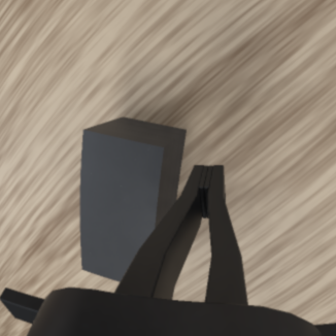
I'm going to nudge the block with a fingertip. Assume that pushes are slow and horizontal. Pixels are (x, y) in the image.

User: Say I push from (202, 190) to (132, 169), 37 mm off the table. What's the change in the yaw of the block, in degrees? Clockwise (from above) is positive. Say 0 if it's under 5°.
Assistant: -28
